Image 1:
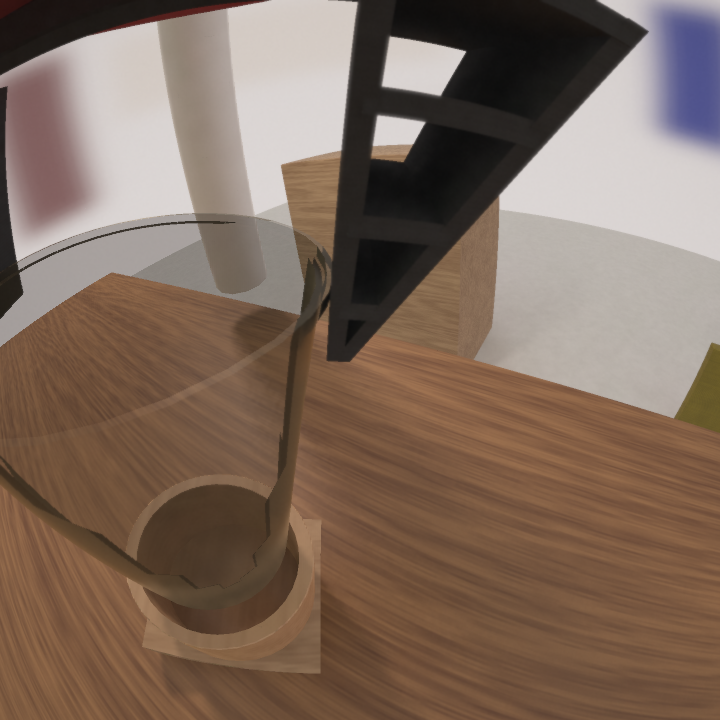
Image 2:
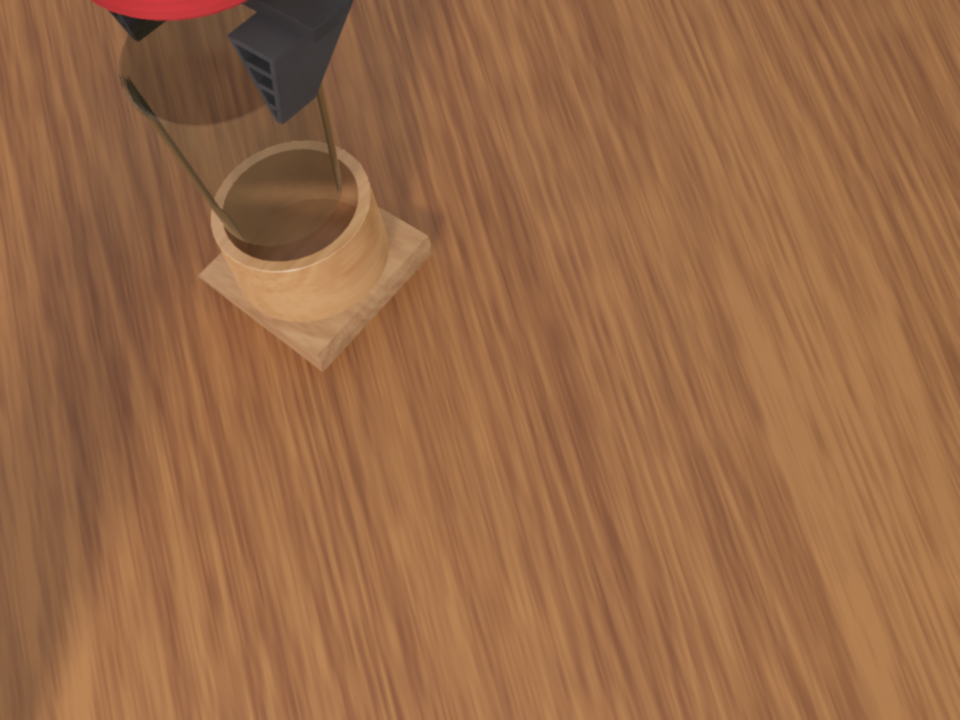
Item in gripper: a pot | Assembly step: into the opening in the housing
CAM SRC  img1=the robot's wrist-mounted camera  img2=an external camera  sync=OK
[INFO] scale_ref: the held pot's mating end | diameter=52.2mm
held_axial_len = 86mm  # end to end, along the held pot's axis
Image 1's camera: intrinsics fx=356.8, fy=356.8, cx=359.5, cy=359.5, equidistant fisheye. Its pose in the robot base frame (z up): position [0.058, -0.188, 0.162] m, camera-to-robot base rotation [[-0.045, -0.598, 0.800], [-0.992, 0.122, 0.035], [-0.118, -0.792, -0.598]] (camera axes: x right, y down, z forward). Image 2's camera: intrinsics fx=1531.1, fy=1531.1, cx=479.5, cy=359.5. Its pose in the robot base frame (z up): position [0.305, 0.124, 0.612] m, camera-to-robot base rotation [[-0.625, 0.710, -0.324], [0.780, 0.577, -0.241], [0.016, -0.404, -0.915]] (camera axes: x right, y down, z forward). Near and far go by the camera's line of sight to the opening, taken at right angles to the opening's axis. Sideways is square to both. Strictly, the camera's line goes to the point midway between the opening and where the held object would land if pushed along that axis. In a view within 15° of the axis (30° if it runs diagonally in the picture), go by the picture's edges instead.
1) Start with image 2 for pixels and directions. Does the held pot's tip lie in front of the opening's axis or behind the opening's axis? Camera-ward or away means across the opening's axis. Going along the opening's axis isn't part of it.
in front

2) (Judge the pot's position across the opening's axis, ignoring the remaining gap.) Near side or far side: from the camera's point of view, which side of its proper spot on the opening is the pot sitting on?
Near side

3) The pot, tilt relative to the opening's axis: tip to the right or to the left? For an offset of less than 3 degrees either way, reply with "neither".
neither

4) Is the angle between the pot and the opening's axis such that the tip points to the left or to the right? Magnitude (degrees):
0 degrees

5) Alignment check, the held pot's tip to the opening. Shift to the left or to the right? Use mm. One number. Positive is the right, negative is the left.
2.2

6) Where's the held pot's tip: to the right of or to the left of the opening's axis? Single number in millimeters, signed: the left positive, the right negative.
2.2
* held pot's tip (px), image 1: (207, 532)
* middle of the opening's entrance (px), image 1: (214, 553)
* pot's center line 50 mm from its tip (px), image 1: (158, 429)
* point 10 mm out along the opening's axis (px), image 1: (207, 541)
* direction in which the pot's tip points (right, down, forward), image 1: [-0.10, 0.80, 0.59]
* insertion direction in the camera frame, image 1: [-0.10, 0.80, 0.59]
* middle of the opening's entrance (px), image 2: (290, 204)
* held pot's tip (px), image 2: (279, 193)
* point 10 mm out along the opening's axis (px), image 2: (283, 189)
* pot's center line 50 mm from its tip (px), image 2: (245, 114)
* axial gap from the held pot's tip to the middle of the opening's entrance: 10.4 mm
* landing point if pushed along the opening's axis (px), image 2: (286, 209)
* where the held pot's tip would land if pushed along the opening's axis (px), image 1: (214, 545)
